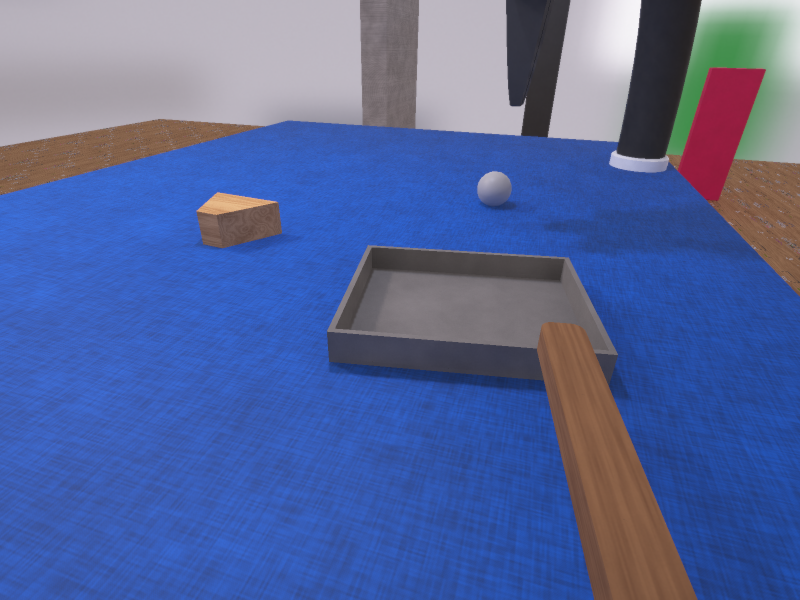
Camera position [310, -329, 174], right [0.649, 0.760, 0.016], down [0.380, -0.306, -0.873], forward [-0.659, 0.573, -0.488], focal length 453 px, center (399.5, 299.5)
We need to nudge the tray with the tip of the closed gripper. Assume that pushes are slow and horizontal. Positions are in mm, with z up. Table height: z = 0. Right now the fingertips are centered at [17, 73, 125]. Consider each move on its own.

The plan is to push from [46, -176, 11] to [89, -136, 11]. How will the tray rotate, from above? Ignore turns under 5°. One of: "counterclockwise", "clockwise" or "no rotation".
no rotation

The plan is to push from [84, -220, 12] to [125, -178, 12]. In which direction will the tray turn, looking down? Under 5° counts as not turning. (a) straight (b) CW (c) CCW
c
